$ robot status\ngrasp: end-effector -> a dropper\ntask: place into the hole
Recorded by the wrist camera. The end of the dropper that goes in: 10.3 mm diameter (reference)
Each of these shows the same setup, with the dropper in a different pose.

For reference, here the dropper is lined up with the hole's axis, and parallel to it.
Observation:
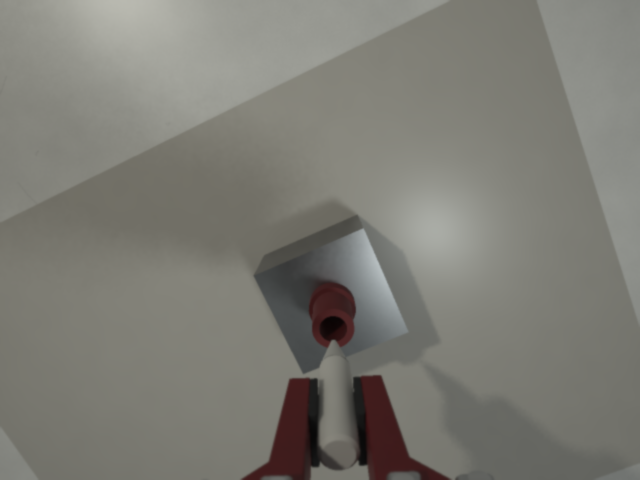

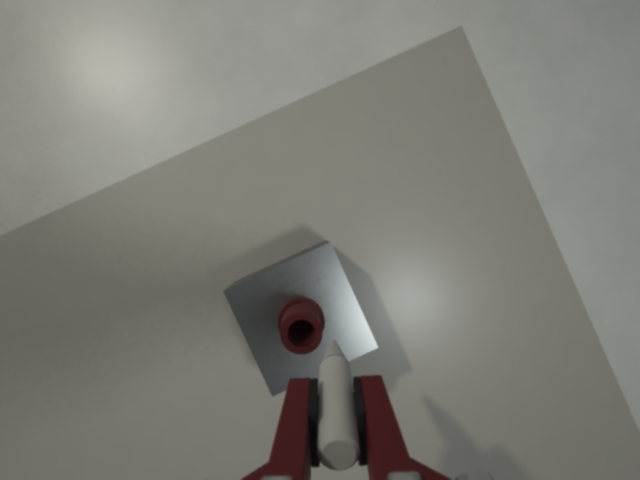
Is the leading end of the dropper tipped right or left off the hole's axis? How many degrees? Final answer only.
3° right
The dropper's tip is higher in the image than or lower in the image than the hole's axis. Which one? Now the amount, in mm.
0.5 mm lower
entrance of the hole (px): (301, 333)
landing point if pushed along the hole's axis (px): (331, 334)
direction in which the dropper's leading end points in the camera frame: [0.01, -0.23, 0.97]
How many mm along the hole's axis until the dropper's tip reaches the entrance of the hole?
Can't tell exactly from nearly end-on: about 0 to 16 mm. A side view would help.

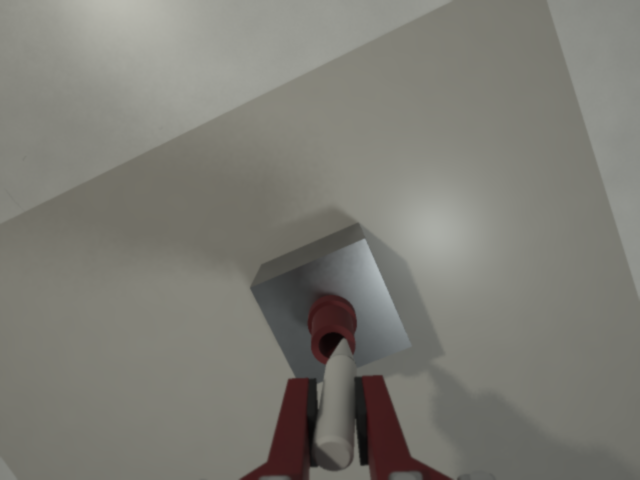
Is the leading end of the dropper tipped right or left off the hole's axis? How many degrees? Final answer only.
5° right
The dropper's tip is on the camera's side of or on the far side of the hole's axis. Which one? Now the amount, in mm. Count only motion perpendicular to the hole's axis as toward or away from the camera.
2.8 mm to the camera's side
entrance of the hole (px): (333, 345)
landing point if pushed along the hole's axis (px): (343, 338)
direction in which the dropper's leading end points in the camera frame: [0.10, -0.25, 0.96]
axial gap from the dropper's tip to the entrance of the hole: 2.2 mm

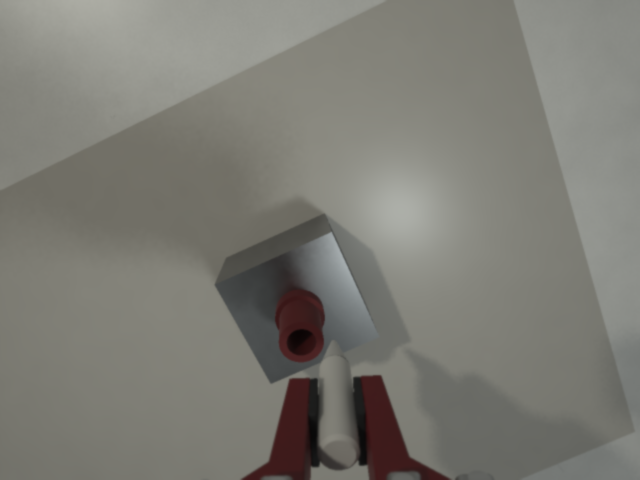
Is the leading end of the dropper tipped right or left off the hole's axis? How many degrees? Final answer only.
4° right
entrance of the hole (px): (301, 342)
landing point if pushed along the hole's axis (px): (333, 339)
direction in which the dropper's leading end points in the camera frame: [0.01, -0.23, 0.97]
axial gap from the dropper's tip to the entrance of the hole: 1.9 mm

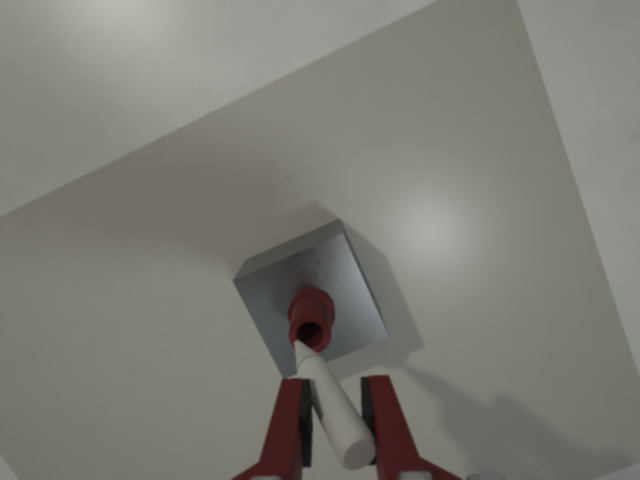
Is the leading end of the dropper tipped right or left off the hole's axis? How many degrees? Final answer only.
19° left
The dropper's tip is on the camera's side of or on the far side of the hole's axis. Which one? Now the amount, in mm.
2.0 mm to the camera's side
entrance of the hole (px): (309, 334)
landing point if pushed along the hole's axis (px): (299, 329)
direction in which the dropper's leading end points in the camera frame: [-0.31, -0.24, 0.92]
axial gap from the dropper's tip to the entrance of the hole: 11.8 mm

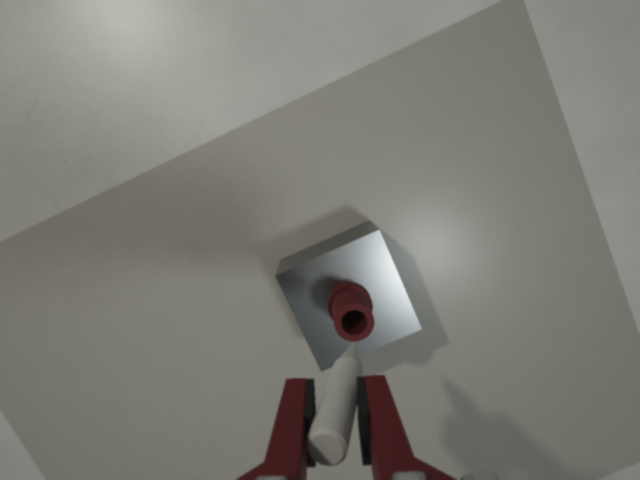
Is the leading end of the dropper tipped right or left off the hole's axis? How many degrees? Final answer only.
12° right
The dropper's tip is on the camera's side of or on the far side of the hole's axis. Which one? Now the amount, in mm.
0.3 mm to the far side
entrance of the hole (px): (354, 322)
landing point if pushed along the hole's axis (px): (350, 324)
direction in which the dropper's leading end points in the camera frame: [0.20, -0.19, 0.96]
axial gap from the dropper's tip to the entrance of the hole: 22.5 mm

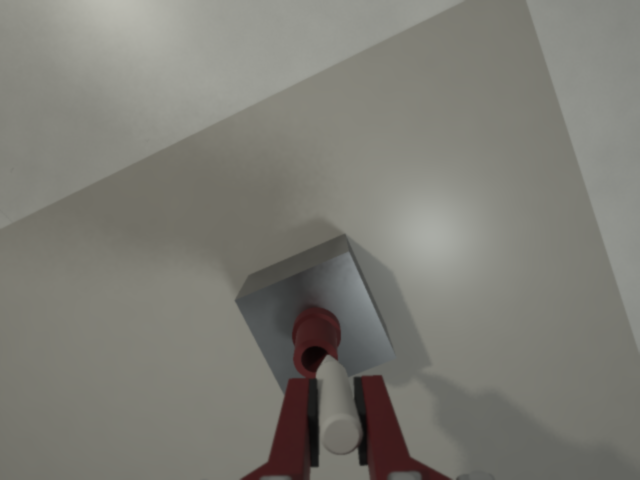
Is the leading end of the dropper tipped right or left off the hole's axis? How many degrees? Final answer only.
2° left
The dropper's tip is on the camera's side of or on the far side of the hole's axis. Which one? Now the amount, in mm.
1.8 mm to the camera's side
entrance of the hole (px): (315, 359)
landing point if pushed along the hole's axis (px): (328, 355)
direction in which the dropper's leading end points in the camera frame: [-0.03, -0.05, 1.00]
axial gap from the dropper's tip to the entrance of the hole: 1.6 mm

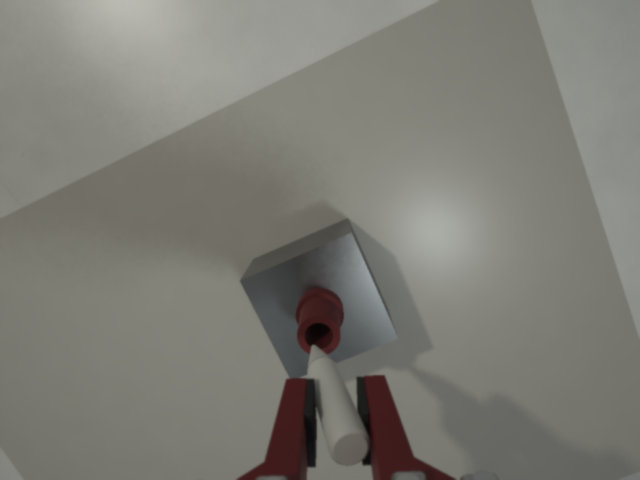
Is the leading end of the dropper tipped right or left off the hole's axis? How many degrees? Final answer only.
10° left
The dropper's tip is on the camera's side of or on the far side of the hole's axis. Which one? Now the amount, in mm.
1.0 mm to the far side
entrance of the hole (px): (318, 336)
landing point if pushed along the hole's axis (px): (314, 338)
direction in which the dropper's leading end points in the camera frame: [-0.16, -0.18, 0.97]
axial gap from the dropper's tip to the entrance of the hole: 7.7 mm
